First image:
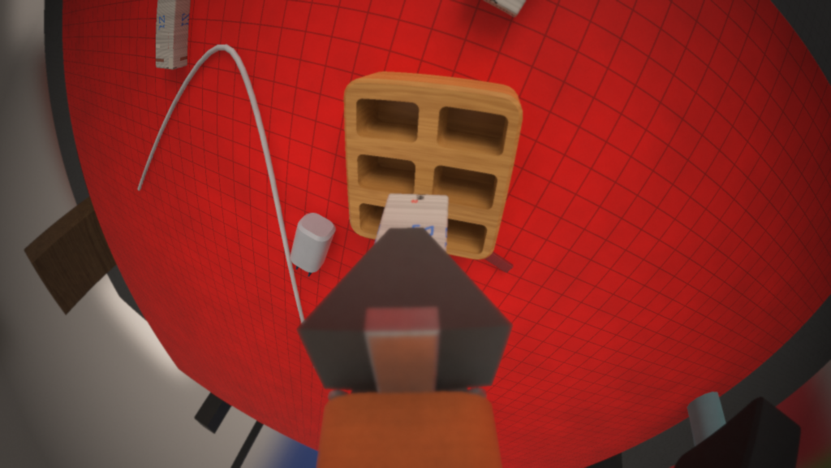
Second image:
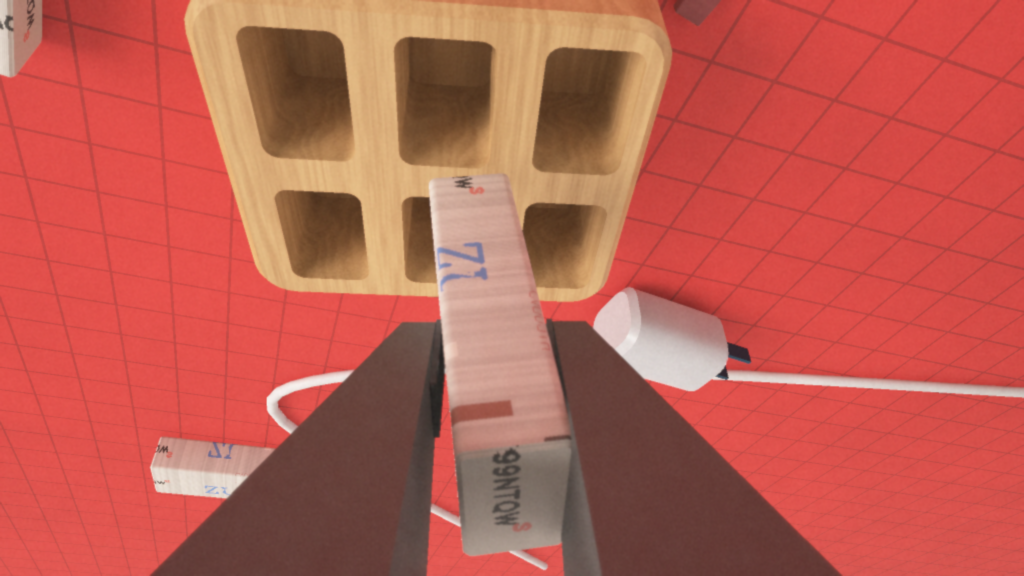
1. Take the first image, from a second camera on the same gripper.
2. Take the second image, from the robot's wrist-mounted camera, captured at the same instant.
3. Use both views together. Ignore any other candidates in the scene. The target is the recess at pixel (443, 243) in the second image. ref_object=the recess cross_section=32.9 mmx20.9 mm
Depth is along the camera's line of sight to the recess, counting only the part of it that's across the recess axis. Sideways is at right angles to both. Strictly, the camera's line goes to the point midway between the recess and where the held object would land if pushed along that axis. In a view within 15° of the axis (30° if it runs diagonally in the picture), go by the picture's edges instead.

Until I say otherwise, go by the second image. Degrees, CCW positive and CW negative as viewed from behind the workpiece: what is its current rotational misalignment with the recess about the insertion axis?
3.9°
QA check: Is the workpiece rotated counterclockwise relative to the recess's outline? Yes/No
Yes
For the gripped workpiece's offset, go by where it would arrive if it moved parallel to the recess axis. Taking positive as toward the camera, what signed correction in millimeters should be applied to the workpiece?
-23.1 mm
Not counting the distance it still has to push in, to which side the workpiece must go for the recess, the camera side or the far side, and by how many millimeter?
To the far side, 23.1 mm.
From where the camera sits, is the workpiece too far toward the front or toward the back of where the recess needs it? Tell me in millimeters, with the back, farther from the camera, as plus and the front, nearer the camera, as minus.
-23.1 mm
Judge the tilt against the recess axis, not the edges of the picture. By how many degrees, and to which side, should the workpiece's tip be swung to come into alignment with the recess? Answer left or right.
6.2 degrees, right
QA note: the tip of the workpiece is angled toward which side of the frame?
Left
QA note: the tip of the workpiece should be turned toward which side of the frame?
Right
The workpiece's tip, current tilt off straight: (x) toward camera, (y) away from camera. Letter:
y
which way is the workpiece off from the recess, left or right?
right
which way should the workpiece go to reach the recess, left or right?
left
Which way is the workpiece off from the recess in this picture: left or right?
right
